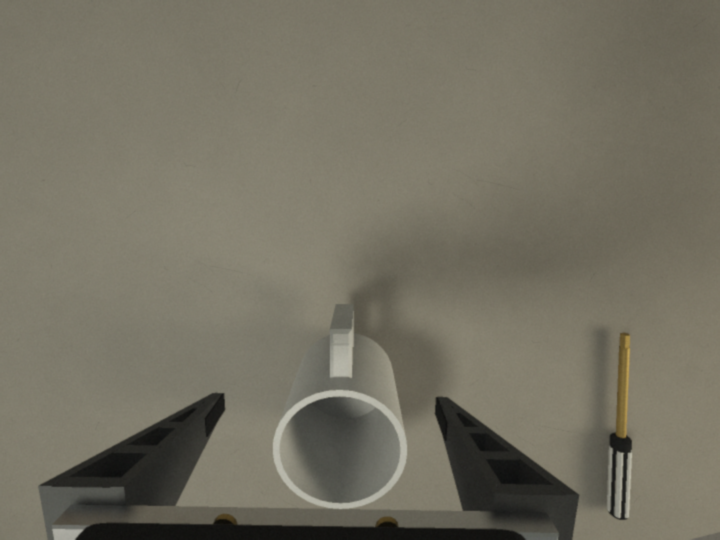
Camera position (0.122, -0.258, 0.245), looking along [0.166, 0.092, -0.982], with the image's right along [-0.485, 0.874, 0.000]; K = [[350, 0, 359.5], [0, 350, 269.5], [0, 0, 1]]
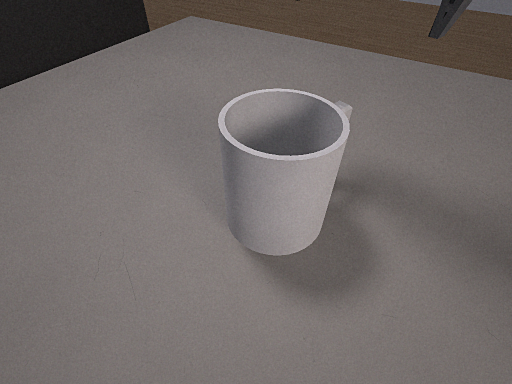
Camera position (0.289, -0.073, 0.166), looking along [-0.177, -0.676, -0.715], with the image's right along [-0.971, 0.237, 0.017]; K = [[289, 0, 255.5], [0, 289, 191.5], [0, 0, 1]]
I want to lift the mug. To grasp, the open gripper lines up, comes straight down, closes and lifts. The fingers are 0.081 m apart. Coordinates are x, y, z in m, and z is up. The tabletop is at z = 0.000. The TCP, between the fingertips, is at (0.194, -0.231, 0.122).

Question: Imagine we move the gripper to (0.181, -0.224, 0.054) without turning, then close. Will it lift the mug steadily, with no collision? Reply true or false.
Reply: true

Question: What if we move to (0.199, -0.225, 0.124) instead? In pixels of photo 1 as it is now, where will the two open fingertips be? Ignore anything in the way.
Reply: (230, 421) and (441, 425)

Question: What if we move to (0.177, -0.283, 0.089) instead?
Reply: (164, 281) and (342, 284)

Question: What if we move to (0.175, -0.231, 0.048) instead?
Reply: (286, 304) and (425, 306)

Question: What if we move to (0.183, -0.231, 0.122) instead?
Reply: (237, 378) and (449, 382)

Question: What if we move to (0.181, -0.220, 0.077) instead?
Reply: (289, 340) and (448, 343)

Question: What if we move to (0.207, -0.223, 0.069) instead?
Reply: (264, 372) and (413, 375)

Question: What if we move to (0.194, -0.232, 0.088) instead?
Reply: (249, 361) and (418, 364)

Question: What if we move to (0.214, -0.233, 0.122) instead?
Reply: (198, 439) and (403, 443)
